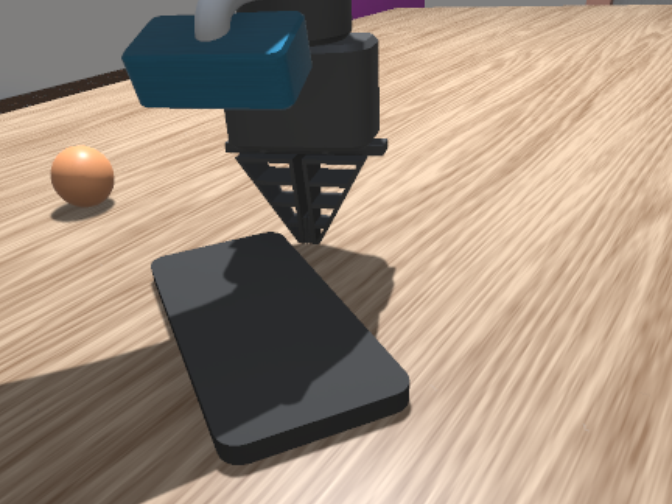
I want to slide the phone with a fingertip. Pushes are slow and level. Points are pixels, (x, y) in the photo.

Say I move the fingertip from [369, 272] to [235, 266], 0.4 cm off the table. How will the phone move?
It slides, and turns counterclockwise by about 25° (seen from above).
